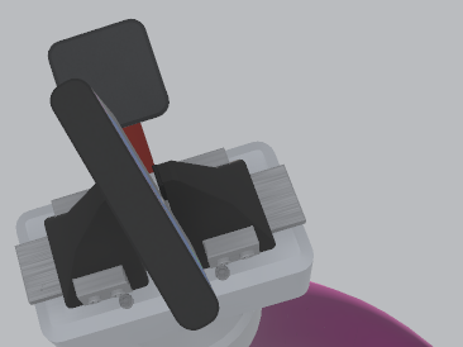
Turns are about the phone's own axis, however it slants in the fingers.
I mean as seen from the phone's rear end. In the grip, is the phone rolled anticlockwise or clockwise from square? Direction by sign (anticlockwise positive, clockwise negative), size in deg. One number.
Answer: -13

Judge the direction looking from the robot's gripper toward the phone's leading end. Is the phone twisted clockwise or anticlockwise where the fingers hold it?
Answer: clockwise

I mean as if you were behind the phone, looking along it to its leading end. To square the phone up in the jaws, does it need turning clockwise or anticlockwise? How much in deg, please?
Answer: anticlockwise, 13°
